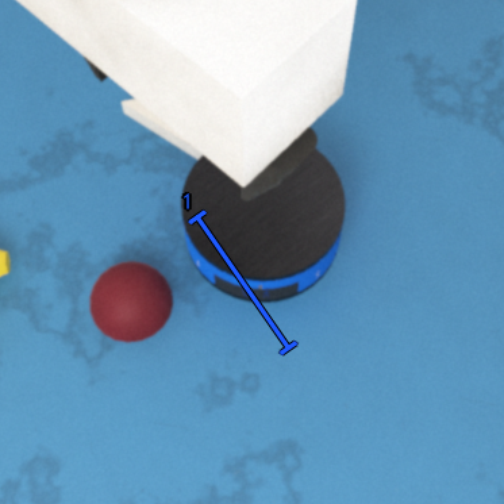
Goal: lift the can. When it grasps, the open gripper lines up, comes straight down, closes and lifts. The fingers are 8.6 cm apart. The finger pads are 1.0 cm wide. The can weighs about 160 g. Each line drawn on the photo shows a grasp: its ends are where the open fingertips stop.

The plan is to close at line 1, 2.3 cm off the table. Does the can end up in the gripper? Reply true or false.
false
